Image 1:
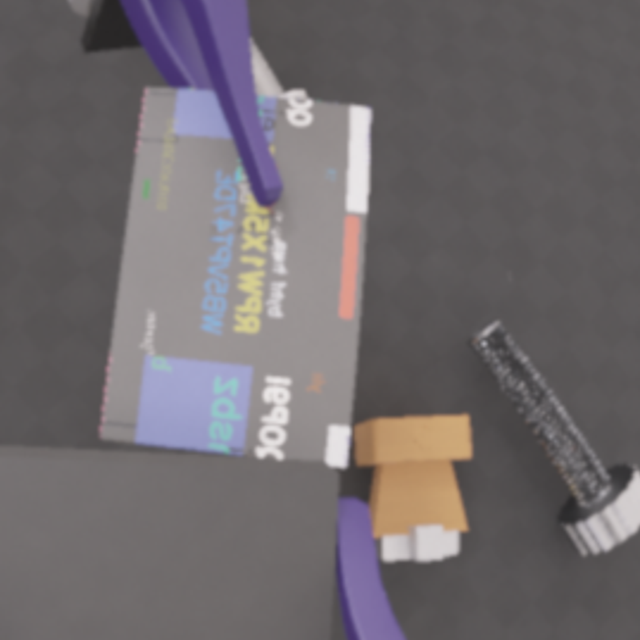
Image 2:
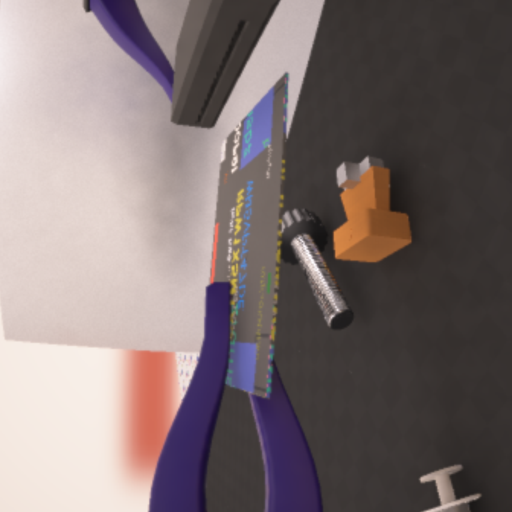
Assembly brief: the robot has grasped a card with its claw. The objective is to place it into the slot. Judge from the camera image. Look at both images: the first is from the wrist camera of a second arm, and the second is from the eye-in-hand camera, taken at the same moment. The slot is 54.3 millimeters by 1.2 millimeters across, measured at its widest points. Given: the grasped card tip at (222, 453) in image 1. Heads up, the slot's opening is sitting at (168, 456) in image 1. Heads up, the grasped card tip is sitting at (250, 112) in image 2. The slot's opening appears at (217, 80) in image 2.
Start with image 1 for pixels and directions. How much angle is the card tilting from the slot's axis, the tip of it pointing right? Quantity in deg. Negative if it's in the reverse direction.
-4
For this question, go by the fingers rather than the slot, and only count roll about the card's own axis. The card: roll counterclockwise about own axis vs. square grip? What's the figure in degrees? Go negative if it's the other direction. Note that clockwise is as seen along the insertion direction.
-21
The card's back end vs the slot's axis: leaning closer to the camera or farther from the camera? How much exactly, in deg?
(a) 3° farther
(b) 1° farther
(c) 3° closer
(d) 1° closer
c
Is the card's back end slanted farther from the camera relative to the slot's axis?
No
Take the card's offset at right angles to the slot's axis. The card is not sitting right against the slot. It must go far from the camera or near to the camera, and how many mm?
Near to the camera, by 14.5 mm.
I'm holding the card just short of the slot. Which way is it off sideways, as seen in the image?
Right.
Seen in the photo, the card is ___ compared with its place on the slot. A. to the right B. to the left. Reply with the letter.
A
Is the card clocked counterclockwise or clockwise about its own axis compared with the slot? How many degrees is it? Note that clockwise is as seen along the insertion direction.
Clockwise, 4°
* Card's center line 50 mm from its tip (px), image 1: (245, 232)
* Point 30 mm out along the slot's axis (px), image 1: (175, 308)
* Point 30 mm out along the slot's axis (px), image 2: (215, 170)
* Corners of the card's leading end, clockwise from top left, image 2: (283, 74), (286, 74), (225, 141), (223, 140)
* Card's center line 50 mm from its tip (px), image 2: (238, 262)
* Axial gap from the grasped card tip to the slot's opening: 2.1 mm
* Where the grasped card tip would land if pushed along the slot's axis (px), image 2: (250, 106)
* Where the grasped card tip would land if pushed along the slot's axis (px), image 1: (222, 462)
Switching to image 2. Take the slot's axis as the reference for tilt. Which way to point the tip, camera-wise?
Away from the camera.
